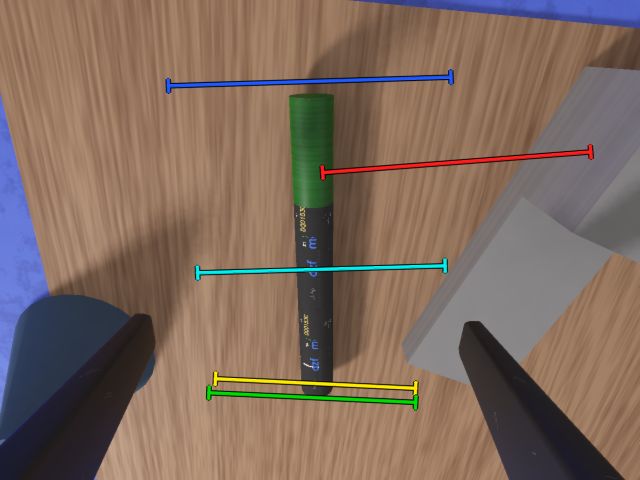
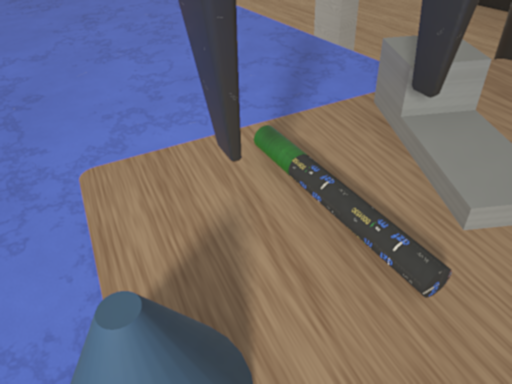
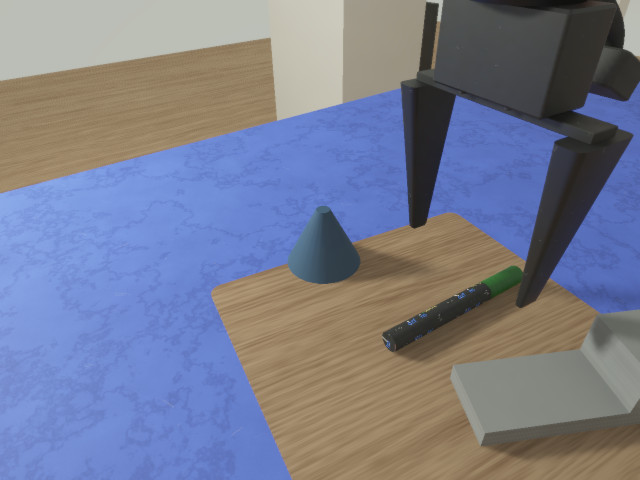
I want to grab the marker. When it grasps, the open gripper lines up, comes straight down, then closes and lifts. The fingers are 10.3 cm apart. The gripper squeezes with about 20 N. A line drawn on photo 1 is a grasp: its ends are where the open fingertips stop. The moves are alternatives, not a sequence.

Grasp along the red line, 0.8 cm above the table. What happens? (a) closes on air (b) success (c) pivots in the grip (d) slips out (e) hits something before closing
e

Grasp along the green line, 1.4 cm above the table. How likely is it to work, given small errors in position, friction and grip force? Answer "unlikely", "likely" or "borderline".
unlikely

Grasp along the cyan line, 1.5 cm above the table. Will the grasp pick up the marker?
No.
